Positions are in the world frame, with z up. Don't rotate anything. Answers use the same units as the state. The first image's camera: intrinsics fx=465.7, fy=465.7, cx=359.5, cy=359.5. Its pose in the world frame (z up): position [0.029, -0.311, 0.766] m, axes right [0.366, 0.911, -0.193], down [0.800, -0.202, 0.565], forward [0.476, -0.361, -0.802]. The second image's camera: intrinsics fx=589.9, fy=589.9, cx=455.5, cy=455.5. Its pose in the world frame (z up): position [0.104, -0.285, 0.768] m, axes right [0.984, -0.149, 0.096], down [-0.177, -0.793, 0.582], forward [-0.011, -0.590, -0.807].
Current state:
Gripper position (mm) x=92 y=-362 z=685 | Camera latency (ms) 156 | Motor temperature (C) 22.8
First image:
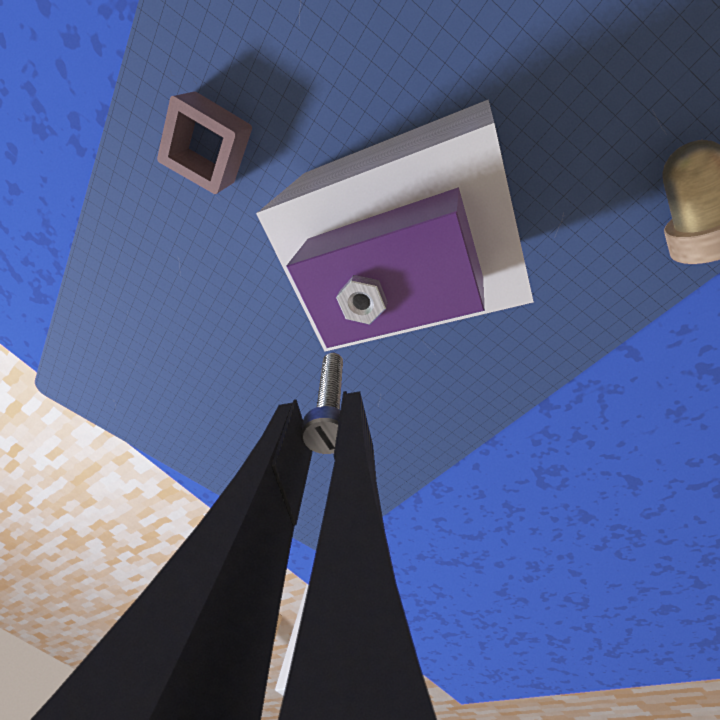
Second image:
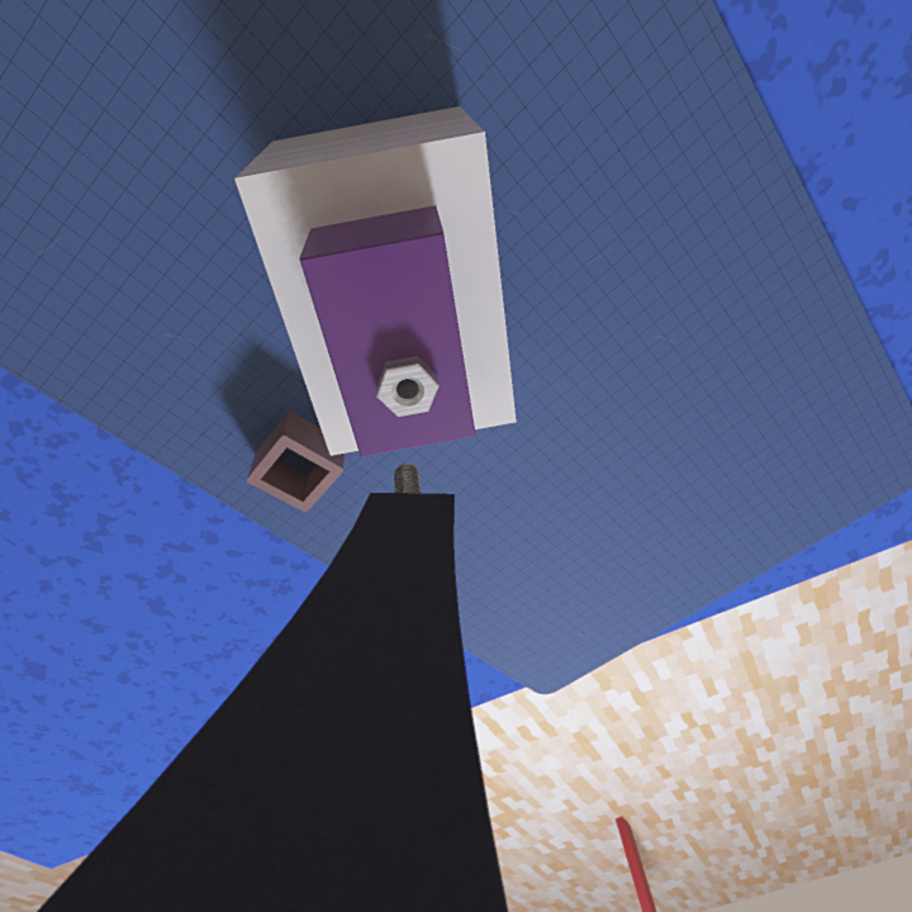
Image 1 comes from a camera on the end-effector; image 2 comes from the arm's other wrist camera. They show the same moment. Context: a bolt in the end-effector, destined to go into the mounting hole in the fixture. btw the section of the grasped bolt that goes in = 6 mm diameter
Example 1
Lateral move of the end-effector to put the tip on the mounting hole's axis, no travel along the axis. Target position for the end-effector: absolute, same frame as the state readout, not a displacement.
x=93 y=-362 z=685
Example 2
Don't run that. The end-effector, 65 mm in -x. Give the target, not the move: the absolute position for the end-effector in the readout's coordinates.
x=27 y=-362 z=685
